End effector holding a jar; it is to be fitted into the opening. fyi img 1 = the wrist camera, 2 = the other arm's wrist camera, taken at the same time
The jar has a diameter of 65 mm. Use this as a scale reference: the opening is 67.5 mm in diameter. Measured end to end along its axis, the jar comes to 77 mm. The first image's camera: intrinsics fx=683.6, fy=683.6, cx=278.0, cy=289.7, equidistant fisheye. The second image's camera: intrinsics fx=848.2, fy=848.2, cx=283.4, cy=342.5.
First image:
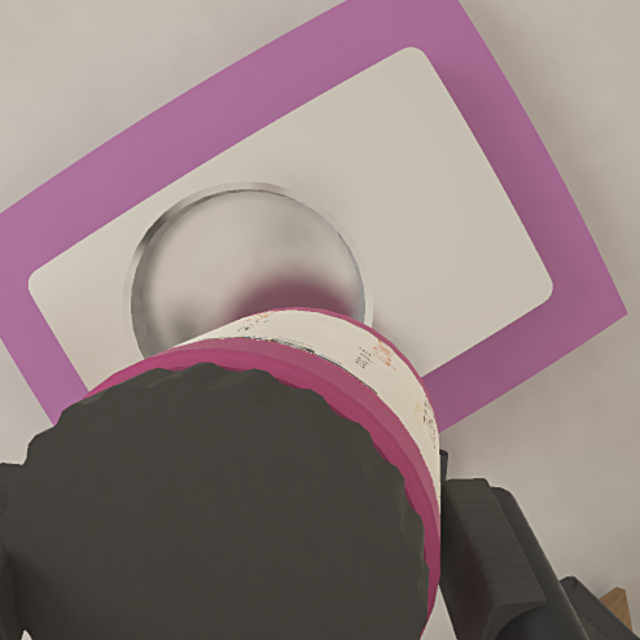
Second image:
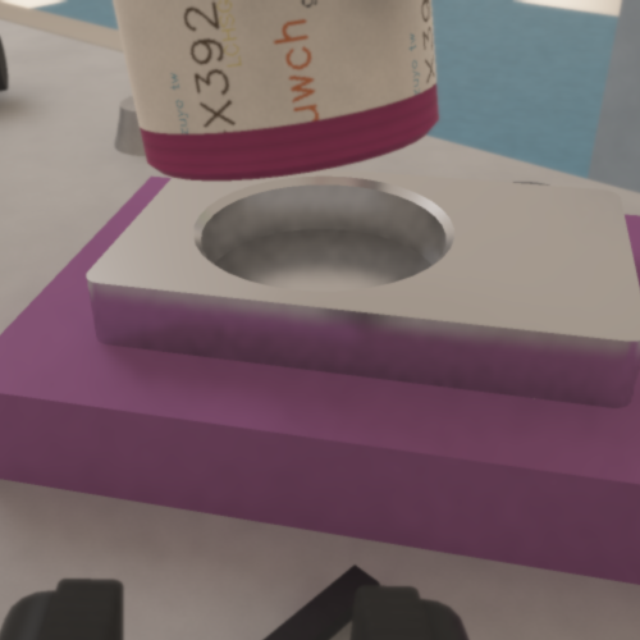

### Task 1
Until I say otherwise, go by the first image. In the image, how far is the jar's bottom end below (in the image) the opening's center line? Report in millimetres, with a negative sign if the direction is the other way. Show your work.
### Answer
Leading end at (301, 442), opening at (246, 309)
Gap along the axis ≈ 35.0 mm
Pushed straight in, it lands at (299, 403)
Its miss has a component of 94.7 px toward the bottom of the picture
Scale that way ≈ 3.46 px/mm
Offset = 94.7 / 3.46 = 27.4 mm
So: +27.4
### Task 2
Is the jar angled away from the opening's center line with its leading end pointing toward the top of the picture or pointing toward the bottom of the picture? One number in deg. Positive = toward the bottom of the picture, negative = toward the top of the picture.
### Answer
+1
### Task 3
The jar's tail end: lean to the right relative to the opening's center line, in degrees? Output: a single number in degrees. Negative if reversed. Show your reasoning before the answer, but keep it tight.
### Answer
Leading end at (301, 442)
50 mm back along its center line: (245, 525)
If it were straight, that would be at (304, 534)
The difference has a component of 59.7 px to the left
At about 5.96 px/mm, that's 59.7 / 5.96 = 10.0 mm
Its tail end leans asin(10.0 / 50) = 12° that way, so its leading end points to the right
So: -12
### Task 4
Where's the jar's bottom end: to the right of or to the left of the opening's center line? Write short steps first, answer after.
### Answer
Leading end at (301, 442), opening at (246, 309)
Gap along the axis ≈ 35.0 mm
Pushed straight in, it lands at (299, 403)
Its miss has a component of 53.5 px to the right
Scale that way ≈ 3.53 px/mm
Offset = 53.5 / 3.53 = 15.2 mm
So: right
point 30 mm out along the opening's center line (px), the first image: (237, 325)
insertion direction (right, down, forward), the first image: [0.02, -0.10, 0.99]
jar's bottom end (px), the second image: (292, 143)
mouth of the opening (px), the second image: (322, 226)
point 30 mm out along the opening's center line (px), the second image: (323, 119)
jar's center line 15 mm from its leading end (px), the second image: (282, 74)
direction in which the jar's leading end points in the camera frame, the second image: [0.14, 0.90, 0.41]
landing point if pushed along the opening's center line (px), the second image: (294, 280)
